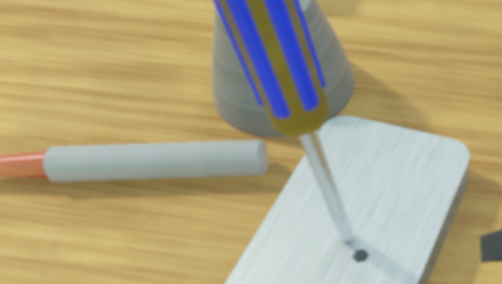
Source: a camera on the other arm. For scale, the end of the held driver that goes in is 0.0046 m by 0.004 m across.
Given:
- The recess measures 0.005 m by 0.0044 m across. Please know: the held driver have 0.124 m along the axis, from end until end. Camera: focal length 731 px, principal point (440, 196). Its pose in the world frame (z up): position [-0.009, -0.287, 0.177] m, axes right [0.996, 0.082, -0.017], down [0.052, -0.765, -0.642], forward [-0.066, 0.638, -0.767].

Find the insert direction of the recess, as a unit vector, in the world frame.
[0.00, 0.00, -1.00]

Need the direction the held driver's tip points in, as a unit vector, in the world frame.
[0.07, 0.09, -0.99]

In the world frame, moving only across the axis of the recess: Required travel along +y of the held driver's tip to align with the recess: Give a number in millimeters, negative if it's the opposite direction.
-5.9

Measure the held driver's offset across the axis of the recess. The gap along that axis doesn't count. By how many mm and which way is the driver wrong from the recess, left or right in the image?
2.8 mm left

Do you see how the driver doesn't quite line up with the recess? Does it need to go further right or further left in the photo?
It needs to go further right.

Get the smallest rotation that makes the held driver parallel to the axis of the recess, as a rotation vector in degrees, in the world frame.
[-5, 4, 0]

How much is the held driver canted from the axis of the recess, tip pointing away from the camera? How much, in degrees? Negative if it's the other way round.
4.0

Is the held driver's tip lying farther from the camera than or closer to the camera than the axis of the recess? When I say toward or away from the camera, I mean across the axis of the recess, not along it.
Farther

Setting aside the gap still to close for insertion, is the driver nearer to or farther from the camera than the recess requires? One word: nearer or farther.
farther

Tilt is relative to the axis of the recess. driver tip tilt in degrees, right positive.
5.5

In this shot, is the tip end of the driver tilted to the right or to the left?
It's tilted to the right.

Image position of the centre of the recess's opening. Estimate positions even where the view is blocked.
(360, 255)

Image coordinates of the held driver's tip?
(346, 235)

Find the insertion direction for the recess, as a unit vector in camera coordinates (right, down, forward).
[0.02, 0.64, 0.77]

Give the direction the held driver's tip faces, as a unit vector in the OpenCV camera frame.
[0.09, 0.57, 0.82]

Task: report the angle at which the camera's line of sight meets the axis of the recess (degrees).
35.9

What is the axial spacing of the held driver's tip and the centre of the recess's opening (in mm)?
1.3

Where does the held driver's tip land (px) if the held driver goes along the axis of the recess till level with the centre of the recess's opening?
(346, 237)

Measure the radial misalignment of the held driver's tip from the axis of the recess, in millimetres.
7.6
